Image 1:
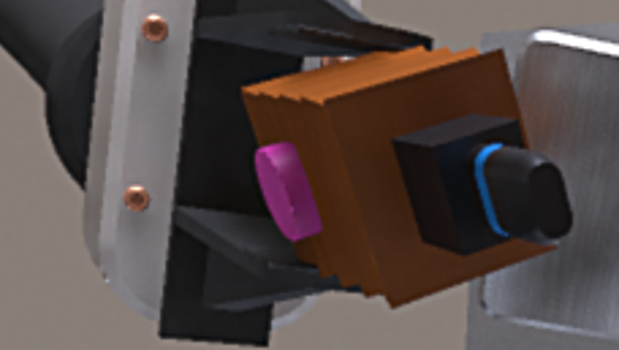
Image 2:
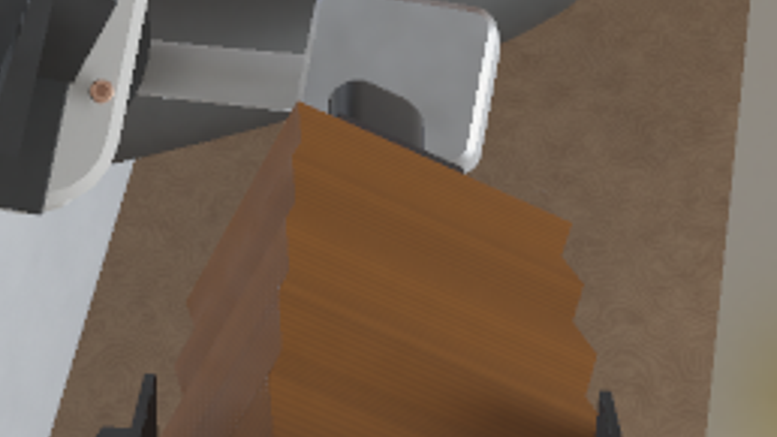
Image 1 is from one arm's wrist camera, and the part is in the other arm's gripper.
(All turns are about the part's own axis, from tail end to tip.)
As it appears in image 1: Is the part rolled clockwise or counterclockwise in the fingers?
counterclockwise
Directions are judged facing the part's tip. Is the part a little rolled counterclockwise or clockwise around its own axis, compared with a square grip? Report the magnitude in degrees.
counterclockwise, 25 deg
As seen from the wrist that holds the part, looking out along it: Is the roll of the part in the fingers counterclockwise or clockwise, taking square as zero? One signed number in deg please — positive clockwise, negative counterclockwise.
25
